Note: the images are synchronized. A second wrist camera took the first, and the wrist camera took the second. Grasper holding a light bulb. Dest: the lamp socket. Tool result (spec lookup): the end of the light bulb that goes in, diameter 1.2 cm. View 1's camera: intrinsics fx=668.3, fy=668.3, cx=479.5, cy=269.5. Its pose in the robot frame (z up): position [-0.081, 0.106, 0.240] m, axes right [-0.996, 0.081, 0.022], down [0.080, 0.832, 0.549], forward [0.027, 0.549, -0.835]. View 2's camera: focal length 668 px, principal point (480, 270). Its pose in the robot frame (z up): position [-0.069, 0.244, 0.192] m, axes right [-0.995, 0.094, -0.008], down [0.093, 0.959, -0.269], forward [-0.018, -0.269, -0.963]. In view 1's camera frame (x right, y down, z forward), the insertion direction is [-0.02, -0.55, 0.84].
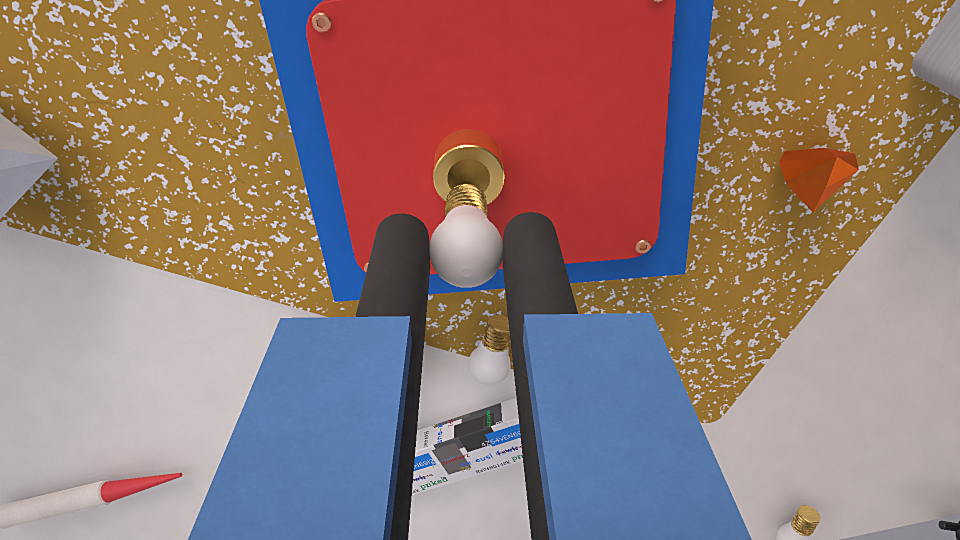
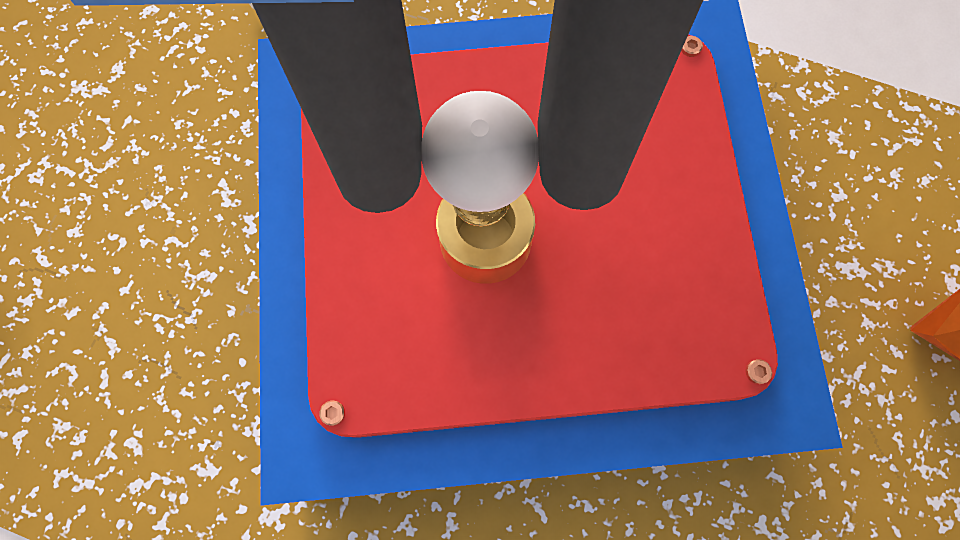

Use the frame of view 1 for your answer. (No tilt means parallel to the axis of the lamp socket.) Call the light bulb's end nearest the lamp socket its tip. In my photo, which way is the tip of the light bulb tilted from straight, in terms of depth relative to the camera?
Toward the camera
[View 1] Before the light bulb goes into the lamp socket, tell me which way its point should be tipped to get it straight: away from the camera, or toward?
Away
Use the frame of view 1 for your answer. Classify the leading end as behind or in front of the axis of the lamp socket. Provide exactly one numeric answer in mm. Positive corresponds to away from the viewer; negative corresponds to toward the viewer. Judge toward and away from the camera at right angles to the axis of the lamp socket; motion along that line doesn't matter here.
0.4
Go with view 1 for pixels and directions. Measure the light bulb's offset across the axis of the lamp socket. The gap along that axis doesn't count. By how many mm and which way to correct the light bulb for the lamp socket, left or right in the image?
0.9 mm right
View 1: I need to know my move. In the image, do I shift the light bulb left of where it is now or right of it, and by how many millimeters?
Right of it, 0.9 mm
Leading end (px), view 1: (466, 200)
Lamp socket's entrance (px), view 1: (468, 178)
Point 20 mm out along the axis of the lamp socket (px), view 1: (469, 209)
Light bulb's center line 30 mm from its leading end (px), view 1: (466, 262)
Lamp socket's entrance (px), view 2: (485, 220)
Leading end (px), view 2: (481, 198)
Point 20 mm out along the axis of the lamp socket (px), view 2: (485, 184)
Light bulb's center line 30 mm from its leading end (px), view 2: (479, 139)
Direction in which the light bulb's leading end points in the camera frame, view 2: [0.01, 0.20, 0.98]
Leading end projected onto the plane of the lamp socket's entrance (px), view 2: (481, 222)
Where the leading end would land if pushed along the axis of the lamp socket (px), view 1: (465, 179)
